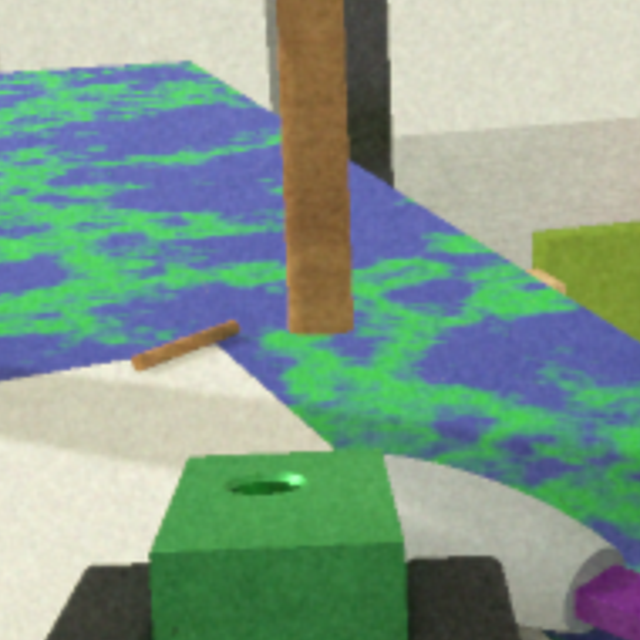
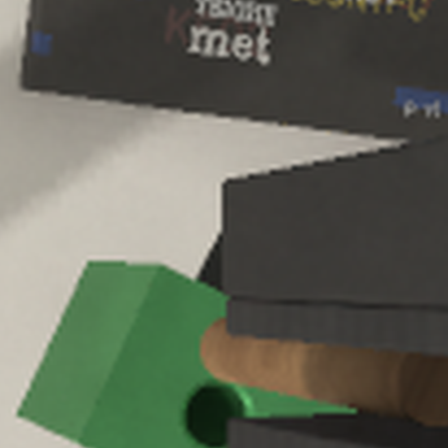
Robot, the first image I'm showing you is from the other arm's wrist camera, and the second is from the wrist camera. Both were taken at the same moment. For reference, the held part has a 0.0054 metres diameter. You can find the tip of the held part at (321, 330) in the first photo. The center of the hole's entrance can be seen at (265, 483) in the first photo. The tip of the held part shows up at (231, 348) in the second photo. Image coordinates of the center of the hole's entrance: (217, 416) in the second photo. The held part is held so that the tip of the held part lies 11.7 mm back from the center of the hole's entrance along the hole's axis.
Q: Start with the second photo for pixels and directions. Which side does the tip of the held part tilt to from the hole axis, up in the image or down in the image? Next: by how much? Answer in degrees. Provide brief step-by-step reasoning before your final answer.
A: Tip at (231, 348)
30 mm back along its center line: (356, 369)
If it were straight, that would be at (356, 369)
The difference has a component of 0.0 px down in the image
At about 14.62 px/mm, that's 0.0 / 14.62 = 0.0 mm
Its rear end leans asin(0.0 / 30) = 0° that way
Answer: 0°
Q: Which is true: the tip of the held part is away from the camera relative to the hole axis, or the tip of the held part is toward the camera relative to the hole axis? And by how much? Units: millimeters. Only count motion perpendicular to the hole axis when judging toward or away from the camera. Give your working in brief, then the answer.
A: The second photo: tip at (231, 348), hole at (217, 416)
The first photo: tip at (321, 330), hole at (265, 483)
Let g be the gap along the axis, d the offset away from the second photo's camera, and s the offset downward in the second photo
s ≈ -5.9 mm
In the second photo it looks -0.3 mm out along the axis: 0.29 g + 0.96 d + 0.05 s = -0.3
In the first photo it looks 12.4 mm out along the axis: 0.97 g - 0.25 d - 0.04 s = 12.4
Solving: g = 11.6 mm, d = -3.5 mm
Answer: toward, 3.5 mm
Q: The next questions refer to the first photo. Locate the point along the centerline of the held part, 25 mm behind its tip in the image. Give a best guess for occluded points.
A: (310, 23)
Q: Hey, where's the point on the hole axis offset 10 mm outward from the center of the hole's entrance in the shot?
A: (260, 361)
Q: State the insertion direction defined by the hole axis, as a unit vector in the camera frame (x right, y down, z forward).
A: [0.03, 0.99, 0.14]
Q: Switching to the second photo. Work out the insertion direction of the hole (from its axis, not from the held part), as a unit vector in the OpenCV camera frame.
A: [-0.24, 0.01, 0.97]
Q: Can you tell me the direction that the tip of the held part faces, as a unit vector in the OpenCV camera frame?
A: [-0.24, 0.01, 0.97]
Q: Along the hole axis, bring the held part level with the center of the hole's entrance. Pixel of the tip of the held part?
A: (194, 342)
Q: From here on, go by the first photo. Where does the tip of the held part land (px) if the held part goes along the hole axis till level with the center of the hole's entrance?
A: (326, 466)
